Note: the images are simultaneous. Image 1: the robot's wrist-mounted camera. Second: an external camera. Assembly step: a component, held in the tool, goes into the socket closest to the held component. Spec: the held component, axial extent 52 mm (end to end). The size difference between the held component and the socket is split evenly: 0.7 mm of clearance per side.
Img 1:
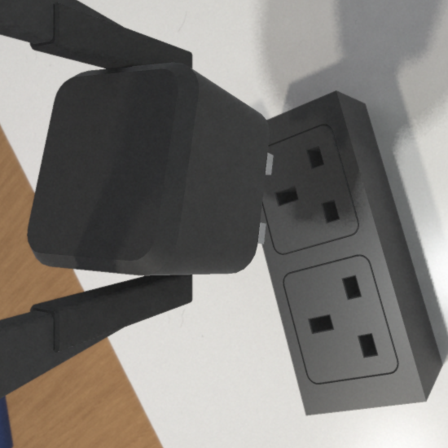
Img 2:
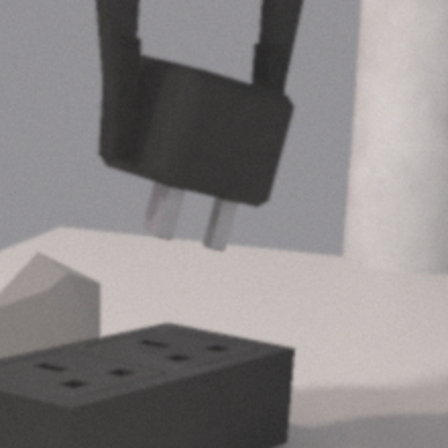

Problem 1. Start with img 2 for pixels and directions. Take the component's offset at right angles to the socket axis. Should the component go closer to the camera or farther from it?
Closer
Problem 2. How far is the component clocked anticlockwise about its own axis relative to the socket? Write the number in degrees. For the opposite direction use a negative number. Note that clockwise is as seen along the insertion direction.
-17.2
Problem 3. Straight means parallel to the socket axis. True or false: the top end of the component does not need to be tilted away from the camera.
True
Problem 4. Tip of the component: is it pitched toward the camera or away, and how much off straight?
Toward, 4.5°
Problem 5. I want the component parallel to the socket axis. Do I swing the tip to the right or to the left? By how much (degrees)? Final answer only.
11.1° right
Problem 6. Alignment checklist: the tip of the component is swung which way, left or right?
left
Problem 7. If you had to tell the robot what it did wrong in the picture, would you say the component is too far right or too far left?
I'd say it's too far left.
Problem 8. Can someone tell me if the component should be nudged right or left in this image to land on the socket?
It should be nudged right.
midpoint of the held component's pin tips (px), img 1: [238, 198]
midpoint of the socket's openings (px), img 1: [302, 190]
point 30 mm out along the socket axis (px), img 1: [258, 193]
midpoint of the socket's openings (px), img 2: [173, 347]
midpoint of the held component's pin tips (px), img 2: [168, 236]
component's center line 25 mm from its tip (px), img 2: [189, 159]
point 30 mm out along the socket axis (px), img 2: [180, 254]
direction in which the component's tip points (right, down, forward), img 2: [-0.26, 0.96, 0.12]
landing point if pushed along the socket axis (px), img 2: [161, 345]
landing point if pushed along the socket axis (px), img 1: [292, 194]
